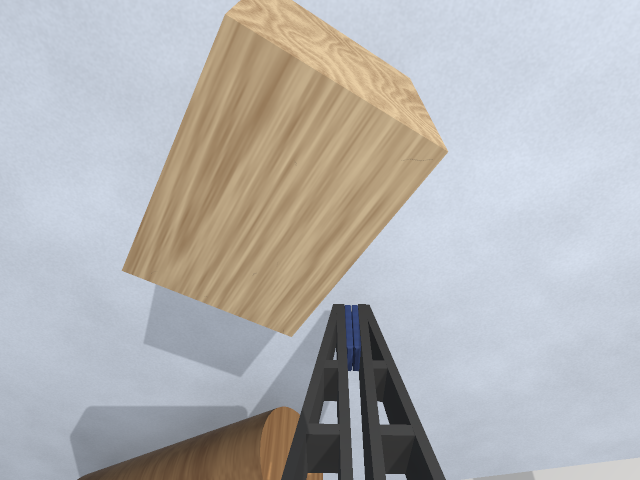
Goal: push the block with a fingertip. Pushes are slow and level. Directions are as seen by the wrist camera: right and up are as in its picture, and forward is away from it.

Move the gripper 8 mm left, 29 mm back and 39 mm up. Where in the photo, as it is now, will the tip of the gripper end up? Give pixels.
(327, 182)

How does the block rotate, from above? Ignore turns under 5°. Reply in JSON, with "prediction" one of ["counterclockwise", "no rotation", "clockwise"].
{"prediction": "no rotation"}

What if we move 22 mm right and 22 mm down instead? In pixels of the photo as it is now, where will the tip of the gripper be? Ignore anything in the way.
(417, 386)

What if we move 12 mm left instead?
(312, 316)
